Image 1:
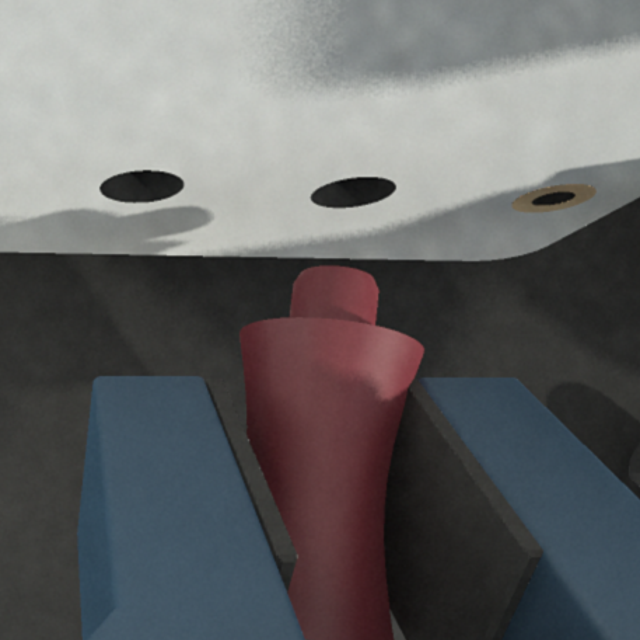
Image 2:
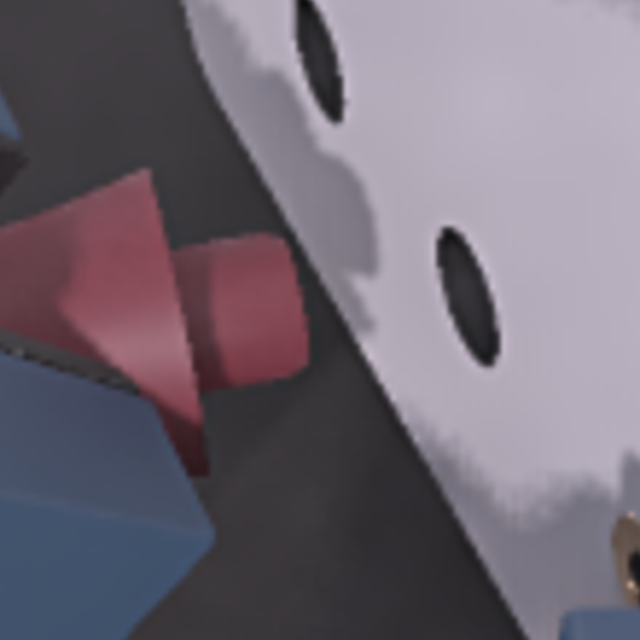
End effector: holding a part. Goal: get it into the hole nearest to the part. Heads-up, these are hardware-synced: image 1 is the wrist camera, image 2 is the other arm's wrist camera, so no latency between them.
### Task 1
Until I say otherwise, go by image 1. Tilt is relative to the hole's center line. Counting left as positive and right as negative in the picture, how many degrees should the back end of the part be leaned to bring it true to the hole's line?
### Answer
-10°
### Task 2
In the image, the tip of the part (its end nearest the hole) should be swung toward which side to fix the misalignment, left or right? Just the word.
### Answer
left
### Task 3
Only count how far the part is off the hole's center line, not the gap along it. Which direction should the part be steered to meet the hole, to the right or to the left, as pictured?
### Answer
It should be steered to the right.
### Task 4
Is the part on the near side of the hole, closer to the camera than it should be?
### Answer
Yes
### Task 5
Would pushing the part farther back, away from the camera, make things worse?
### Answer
No
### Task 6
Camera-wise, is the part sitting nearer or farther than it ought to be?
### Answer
nearer
